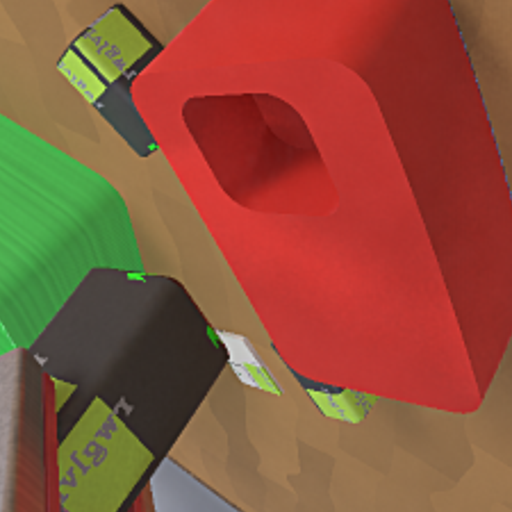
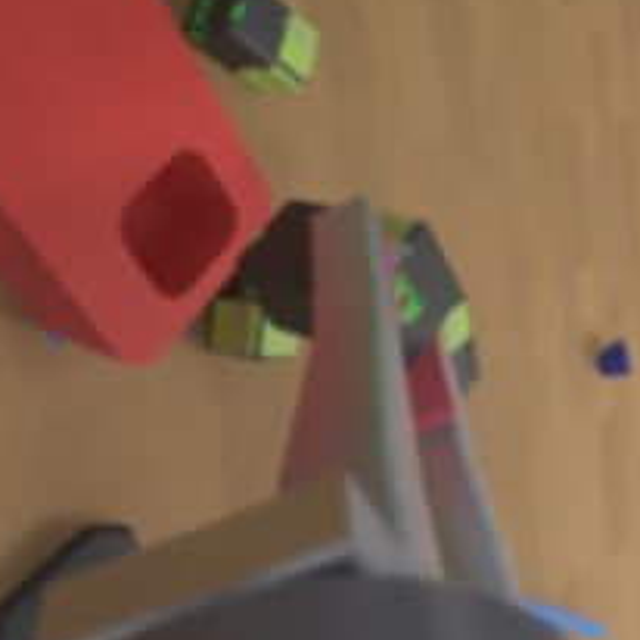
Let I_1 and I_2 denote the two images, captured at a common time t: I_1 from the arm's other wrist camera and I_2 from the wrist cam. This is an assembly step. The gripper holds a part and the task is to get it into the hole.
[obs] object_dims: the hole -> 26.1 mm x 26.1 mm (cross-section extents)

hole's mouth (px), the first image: (259, 157)
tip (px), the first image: (162, 309)
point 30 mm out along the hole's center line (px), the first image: (157, 286)
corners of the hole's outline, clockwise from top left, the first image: (170, 98), (290, 90), (349, 218), (233, 209)
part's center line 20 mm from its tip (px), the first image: (83, 420)
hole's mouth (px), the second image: (182, 223)
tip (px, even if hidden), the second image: (282, 263)
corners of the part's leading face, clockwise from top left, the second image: (289, 199), (328, 263), (275, 327), (232, 263)
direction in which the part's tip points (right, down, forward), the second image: [-0.71, -0.04, 0.70]
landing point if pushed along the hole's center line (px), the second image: (168, 237)
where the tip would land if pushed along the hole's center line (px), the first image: (278, 158)
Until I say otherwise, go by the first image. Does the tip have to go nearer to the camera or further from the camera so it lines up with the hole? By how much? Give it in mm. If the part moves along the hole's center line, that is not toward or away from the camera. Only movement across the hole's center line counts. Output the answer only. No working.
further, 3 mm
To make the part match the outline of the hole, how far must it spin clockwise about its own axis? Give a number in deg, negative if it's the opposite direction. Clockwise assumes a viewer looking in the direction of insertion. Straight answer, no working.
0
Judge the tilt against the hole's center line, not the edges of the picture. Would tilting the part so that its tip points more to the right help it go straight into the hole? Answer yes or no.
yes
